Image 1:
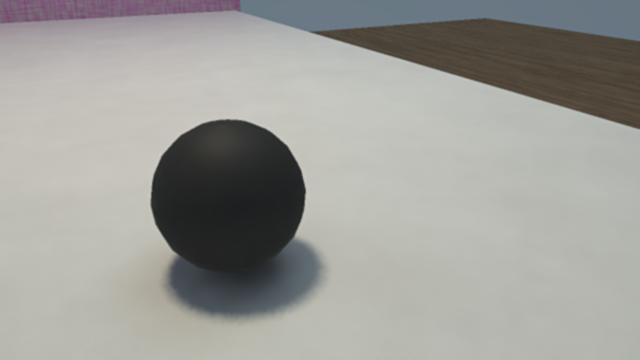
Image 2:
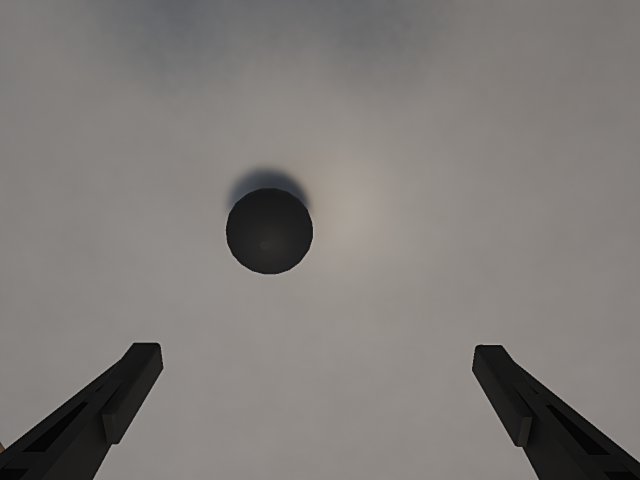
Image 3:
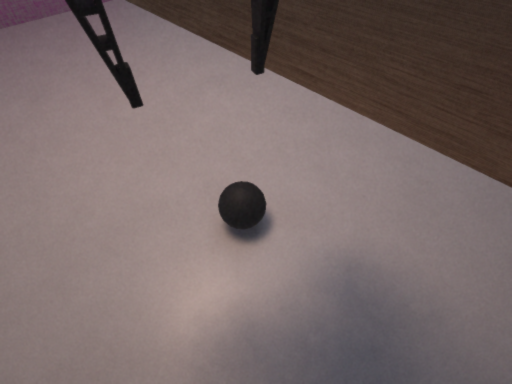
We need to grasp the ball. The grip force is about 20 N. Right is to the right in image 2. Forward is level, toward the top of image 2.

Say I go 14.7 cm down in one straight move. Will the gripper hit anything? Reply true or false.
false
